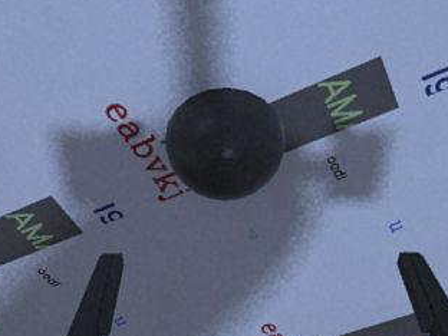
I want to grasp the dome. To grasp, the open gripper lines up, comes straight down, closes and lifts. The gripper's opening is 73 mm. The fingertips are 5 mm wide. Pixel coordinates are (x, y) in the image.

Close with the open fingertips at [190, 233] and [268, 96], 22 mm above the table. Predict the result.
It slips out of the fingers as they lift.
